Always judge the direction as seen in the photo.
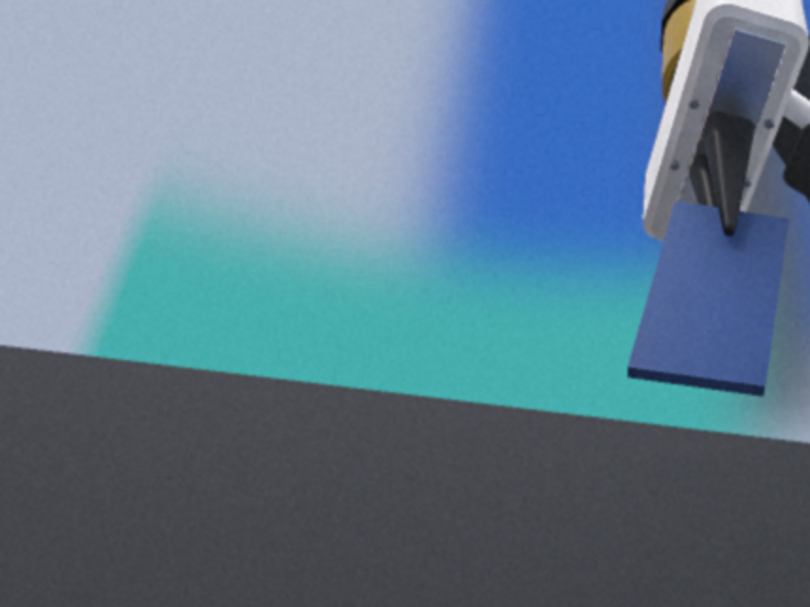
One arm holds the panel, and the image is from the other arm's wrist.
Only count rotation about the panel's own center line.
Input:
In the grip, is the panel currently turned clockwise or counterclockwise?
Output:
Counterclockwise

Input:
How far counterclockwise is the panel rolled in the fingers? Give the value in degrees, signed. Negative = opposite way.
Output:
11
